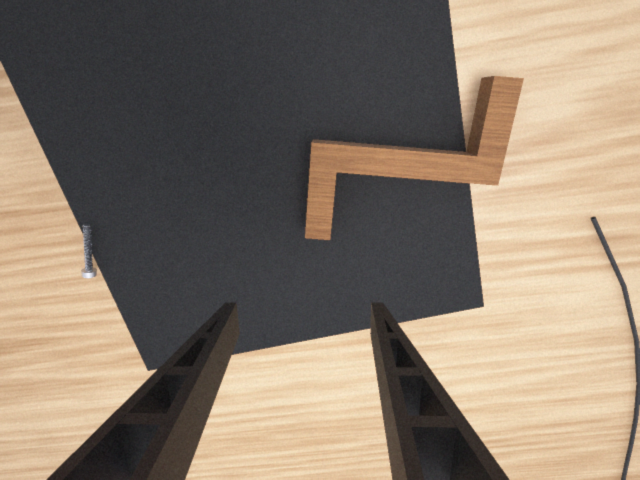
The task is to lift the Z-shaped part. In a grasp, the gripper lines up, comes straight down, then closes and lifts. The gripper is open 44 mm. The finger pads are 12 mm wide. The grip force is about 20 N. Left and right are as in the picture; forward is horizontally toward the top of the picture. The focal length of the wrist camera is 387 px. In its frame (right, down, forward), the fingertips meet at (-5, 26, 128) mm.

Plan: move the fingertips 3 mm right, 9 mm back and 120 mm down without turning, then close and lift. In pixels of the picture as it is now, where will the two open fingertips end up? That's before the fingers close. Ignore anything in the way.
(287, 230) and (357, 229)

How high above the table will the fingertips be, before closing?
15 mm

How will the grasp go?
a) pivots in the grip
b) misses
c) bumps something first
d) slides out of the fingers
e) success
e
